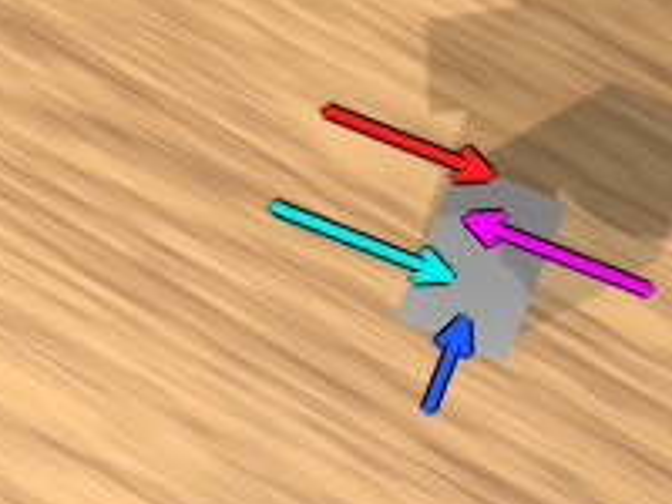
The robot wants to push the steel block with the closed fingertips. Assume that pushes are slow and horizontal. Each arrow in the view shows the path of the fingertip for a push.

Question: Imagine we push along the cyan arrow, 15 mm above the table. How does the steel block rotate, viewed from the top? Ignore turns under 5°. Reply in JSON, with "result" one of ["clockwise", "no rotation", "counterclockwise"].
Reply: {"result": "counterclockwise"}
